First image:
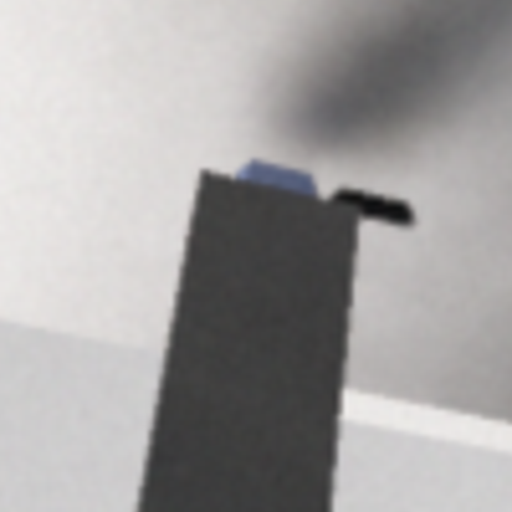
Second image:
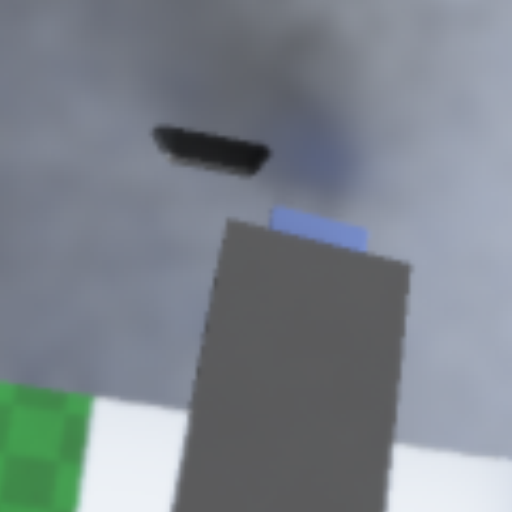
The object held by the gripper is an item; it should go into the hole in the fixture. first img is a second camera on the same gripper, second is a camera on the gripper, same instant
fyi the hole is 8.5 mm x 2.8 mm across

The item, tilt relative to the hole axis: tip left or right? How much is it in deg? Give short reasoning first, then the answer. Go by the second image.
Tip at (318, 226)
20 mm back along its center line: (292, 405)
If it were straight, that would be at (303, 404)
The difference has a component of 10.1 px left
At about 13.4 px/mm, that's 10.1 / 13.4 = 0.8 mm
Its rear end leans asin(0.8 / 20) = 2° that way, so its tip points right
So: right, 2°

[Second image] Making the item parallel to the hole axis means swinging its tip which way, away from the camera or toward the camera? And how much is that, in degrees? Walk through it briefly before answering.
If it were straight, the item would be seen about 42° from end-on
It's seen about 42° from end-on
Its rear end leans 42 - 42 = 0°
So: 0°

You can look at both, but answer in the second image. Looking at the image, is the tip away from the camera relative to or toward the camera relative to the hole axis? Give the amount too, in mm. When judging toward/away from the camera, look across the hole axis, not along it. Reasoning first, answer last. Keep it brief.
The second image: tip at (318, 226), hole at (210, 152)
The first image: tip at (279, 174), hole at (372, 206)
Let g be the gap along the axis, d the offset away from the second image's camera, and s the offset to the right in the second image
s ≈ 9.2 mm
In the second image it looks 4.2 mm out along the axis: 0.64 g + 0.77 d - 0.04 s = 4.2
In the first image it looks -1.5 mm out along the axis: 0.7 g - 0.71 d - 0.04 s = -1.5
Solving: g = 2.4 mm, d = 3.9 mm
So: away, 3.9 mm

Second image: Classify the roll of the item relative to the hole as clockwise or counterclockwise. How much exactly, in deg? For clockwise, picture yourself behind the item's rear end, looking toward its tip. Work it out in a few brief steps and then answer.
Across its tip, its midline runs from (271, 214) to (365, 238)
Matched to the hole, that would run from (270, 216) to (365, 236)
So it's rolled about 3° clockwise
So: clockwise, 3°

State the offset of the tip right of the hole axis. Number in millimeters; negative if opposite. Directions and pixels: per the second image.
9.2

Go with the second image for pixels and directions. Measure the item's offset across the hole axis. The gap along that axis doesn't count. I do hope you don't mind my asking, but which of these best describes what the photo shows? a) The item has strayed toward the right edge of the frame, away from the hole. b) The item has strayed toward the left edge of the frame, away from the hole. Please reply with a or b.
a
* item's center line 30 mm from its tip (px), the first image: (245, 421)
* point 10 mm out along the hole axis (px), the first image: (361, 281)
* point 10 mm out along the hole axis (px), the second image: (198, 236)
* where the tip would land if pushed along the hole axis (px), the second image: (320, 208)
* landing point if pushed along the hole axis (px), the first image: (283, 157)

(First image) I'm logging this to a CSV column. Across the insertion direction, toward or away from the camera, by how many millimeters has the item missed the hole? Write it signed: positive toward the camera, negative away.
4.0
